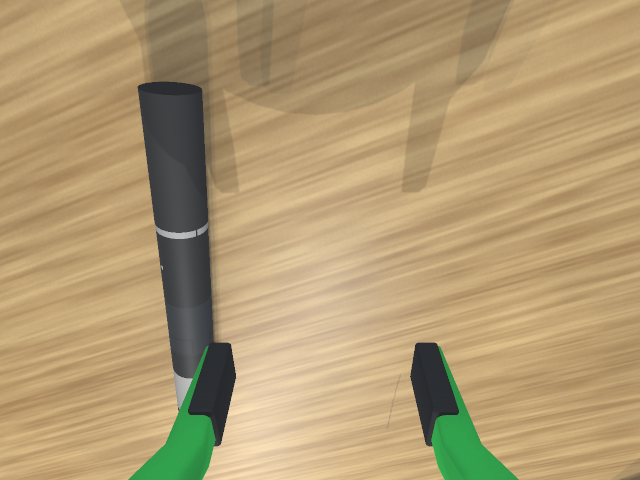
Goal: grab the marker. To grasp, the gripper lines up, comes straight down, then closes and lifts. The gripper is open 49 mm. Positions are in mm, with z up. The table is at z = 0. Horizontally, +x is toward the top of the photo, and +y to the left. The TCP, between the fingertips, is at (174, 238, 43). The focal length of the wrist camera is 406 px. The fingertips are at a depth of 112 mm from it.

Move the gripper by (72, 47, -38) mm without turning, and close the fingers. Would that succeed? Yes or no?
No

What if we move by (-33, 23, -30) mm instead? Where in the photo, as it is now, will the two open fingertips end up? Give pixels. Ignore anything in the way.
(199, 359) and (327, 359)

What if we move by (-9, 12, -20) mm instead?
(211, 332) and (360, 331)

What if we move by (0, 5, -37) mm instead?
(240, 279) and (379, 279)

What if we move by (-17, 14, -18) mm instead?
(207, 353) and (353, 353)

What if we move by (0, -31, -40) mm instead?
(341, 273) and (478, 273)

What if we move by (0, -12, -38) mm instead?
(288, 276) and (426, 276)

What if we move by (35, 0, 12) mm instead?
(204, 286) and (443, 286)
